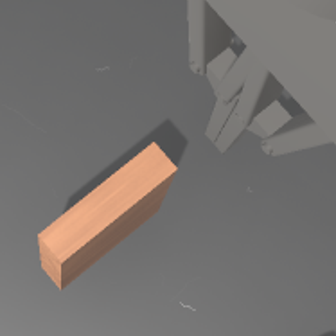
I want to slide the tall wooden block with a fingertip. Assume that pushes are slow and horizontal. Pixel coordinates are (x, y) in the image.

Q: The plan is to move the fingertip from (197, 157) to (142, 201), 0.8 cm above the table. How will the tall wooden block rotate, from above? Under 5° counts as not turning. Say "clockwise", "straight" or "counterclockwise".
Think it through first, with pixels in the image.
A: In the image, it goes mostly left.
The center of mass is at (103, 222). Projected to the push's height, it's at (100, 235).
The push's line passes through the center of mass.
Pushing left, through the center of mass, slides it with almost no turn.
Answer: straight
